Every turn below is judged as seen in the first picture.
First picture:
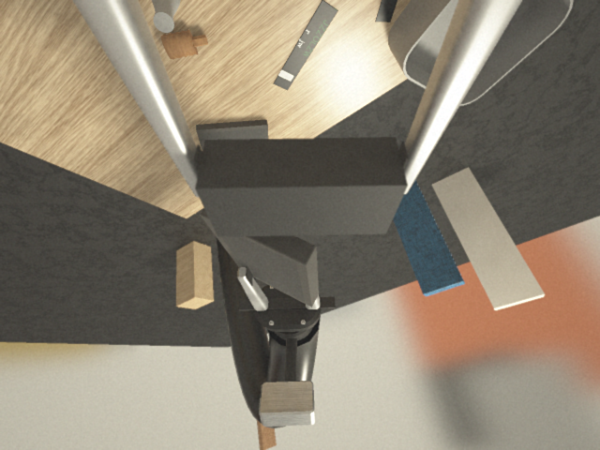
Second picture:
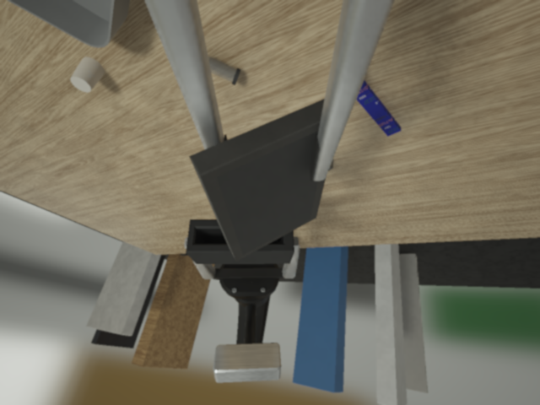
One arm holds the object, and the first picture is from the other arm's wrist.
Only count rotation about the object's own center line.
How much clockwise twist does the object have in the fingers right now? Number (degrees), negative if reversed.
29

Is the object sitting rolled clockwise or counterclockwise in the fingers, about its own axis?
Clockwise

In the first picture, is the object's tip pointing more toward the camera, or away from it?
Toward
